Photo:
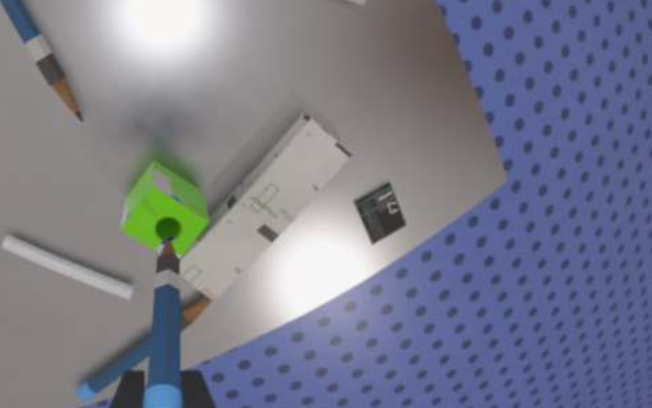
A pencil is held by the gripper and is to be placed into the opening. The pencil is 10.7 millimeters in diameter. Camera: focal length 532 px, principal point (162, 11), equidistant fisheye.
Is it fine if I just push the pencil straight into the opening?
Yes. It's lined up and straight, so push it straight in.
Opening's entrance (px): (168, 230)
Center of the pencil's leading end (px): (168, 238)
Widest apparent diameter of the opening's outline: 26 px
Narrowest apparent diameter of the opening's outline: 23 px
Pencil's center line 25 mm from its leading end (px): (167, 263)
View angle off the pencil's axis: 25.6°
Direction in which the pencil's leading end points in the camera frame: [0.02, -0.02, 1.00]
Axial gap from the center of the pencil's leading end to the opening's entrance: 9.7 mm
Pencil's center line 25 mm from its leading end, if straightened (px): (169, 262)
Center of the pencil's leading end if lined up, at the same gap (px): (168, 238)
